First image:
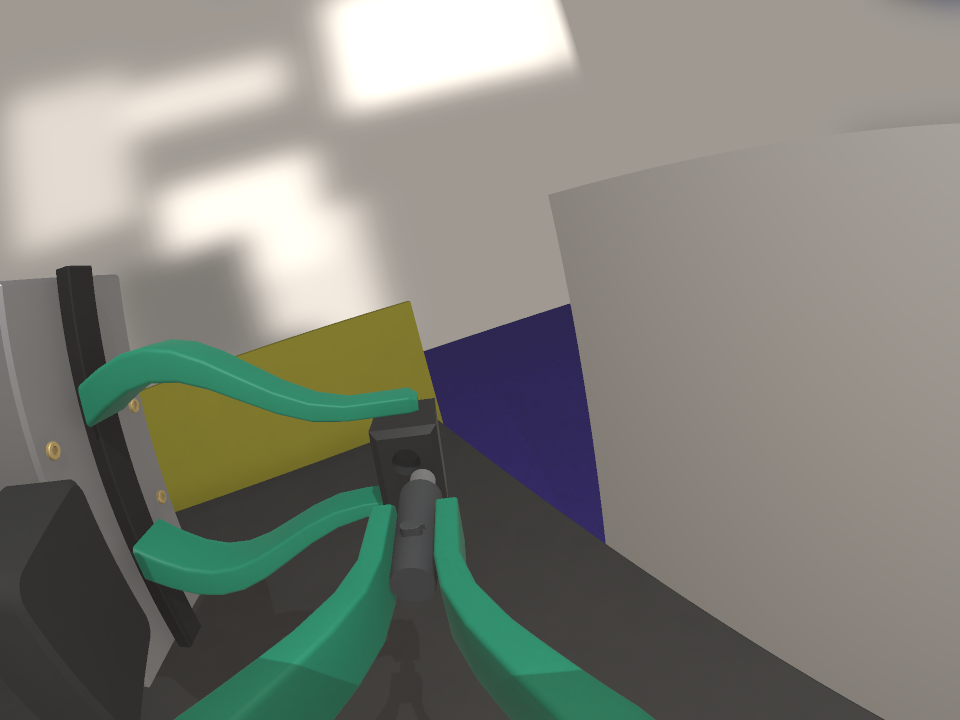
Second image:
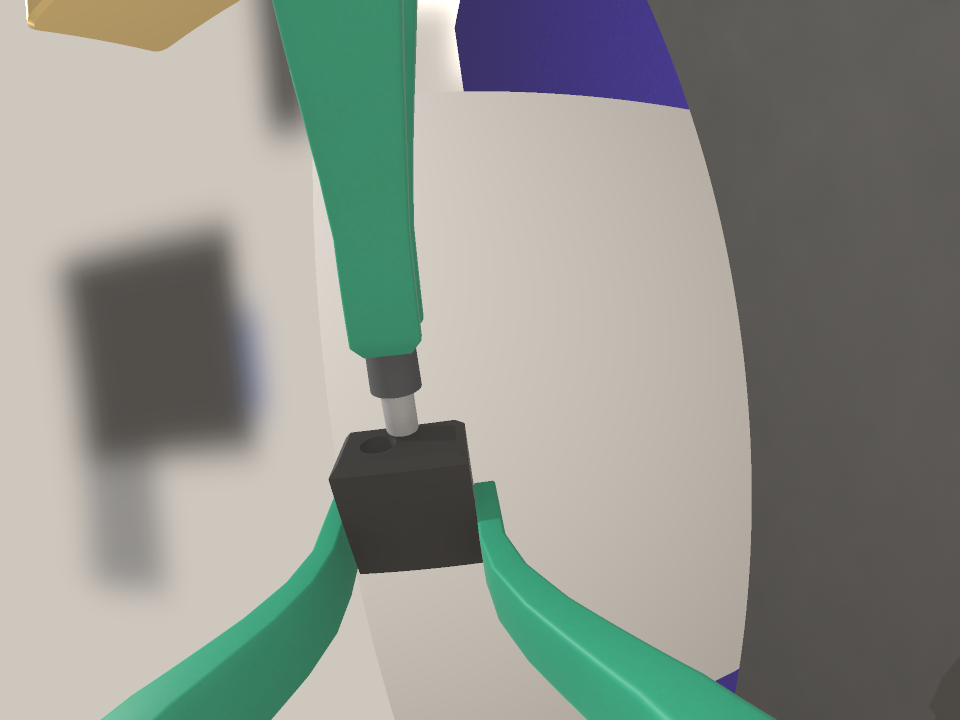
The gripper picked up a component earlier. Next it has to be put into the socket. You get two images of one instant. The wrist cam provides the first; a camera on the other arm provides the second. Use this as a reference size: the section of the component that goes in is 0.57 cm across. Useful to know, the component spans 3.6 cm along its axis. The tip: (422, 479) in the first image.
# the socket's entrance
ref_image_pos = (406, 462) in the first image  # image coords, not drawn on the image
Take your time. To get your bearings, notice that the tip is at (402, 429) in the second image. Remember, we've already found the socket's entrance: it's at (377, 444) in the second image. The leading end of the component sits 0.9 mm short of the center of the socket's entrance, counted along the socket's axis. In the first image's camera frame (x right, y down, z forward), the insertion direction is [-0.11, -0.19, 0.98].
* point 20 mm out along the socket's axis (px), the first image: (401, 506)
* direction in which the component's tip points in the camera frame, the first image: [-0.07, -0.23, 0.97]
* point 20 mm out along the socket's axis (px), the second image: (354, 330)
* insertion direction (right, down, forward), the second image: [0.12, 0.95, 0.30]
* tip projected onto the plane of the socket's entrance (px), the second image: (403, 433)
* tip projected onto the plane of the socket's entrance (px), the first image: (422, 477)

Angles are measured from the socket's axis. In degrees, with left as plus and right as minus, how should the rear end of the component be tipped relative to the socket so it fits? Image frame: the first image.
-2°

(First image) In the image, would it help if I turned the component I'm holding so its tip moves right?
No

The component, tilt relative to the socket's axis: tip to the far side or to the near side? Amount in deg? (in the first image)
3 degrees to the near side

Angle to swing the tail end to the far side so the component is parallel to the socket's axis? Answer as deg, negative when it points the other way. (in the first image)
-3

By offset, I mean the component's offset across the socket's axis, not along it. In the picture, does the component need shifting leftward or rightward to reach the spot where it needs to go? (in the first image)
It needs shifting leftward.

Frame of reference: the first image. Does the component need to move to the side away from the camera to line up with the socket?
No

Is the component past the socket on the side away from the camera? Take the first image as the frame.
Yes
